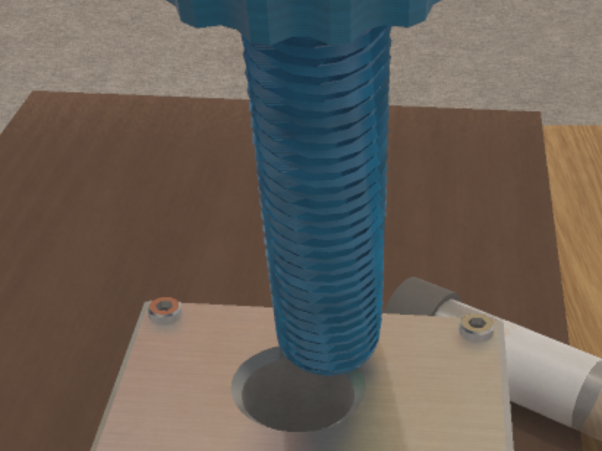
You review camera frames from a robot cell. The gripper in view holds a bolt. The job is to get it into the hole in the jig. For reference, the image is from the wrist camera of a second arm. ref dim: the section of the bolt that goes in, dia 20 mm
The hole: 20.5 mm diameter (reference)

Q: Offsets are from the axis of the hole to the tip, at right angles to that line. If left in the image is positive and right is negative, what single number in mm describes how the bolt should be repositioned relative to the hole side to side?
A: +5.7 mm

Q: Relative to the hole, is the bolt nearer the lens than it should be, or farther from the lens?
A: Farther

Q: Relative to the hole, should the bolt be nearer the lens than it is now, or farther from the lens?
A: Nearer

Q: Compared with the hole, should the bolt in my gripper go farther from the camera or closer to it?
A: It should go closer to the camera.

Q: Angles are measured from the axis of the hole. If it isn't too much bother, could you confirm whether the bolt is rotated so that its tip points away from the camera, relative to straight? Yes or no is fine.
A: Yes

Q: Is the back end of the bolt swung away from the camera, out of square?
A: No

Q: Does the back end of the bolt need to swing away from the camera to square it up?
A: Yes

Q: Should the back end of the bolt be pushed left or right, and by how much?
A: Right, 2°

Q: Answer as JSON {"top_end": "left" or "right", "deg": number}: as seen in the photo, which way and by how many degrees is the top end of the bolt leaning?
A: {"top_end": "left", "deg": 2}
